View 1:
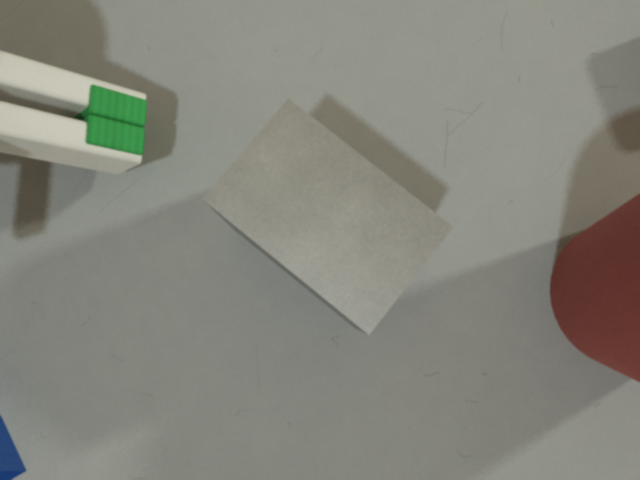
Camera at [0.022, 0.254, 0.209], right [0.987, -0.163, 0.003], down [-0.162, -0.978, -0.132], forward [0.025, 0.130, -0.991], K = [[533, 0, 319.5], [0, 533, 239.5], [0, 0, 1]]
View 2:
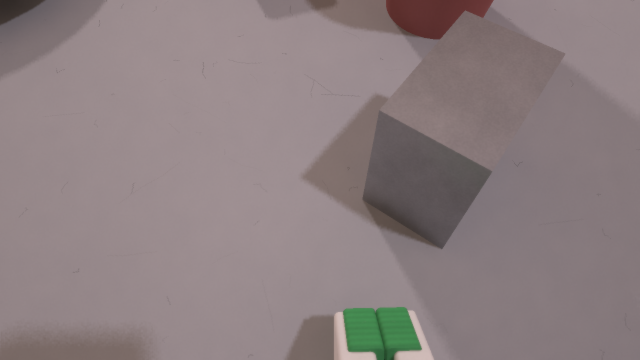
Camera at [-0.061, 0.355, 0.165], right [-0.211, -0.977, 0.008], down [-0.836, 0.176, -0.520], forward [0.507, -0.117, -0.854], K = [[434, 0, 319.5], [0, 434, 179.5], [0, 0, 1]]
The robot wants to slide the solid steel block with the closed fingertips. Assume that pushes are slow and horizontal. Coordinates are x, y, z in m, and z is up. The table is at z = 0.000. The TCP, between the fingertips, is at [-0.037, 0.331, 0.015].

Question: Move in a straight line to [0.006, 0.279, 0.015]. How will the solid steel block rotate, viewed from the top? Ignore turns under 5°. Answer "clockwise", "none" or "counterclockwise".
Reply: counterclockwise

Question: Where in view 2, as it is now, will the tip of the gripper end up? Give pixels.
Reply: [469, 202]

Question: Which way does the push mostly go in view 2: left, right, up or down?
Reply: up

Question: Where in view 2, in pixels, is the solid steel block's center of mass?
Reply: [453, 134]

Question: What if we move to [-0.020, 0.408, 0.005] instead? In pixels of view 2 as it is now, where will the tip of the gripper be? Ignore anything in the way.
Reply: [144, 347]

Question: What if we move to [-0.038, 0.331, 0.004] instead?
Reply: [372, 353]

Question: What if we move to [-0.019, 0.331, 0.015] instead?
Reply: [360, 289]
